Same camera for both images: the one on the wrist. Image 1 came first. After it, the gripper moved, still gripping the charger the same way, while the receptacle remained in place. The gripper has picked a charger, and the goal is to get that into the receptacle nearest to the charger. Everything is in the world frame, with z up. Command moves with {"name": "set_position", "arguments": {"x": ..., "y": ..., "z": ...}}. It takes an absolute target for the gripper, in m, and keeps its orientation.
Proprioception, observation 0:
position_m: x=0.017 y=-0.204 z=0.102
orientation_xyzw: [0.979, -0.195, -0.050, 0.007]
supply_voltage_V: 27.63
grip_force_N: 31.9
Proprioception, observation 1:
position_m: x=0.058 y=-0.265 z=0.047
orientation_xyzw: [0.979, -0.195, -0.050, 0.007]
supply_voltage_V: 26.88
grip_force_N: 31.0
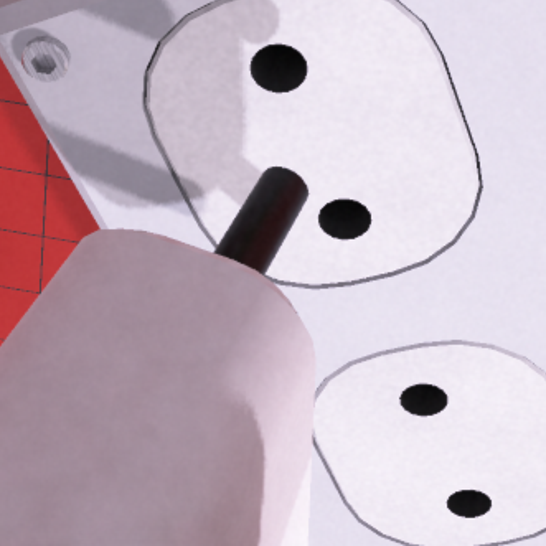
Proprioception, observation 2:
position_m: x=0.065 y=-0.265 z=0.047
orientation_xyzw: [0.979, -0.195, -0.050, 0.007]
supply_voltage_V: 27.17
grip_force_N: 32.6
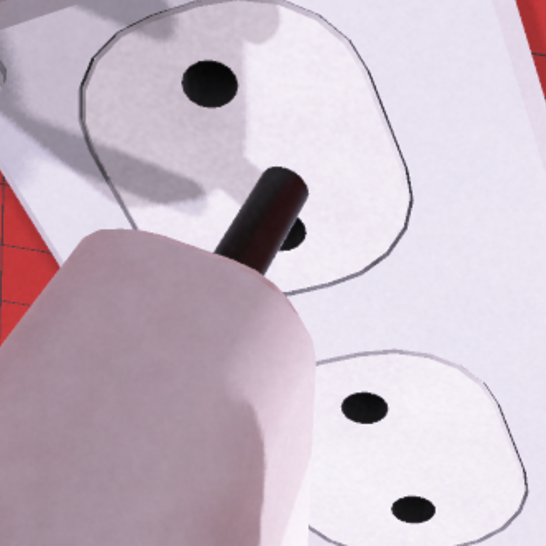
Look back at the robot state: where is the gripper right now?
x=0.065 y=-0.265 z=0.047

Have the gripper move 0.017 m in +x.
{"name": "set_position", "arguments": {"x": 0.082, "y": -0.265, "z": 0.047}}
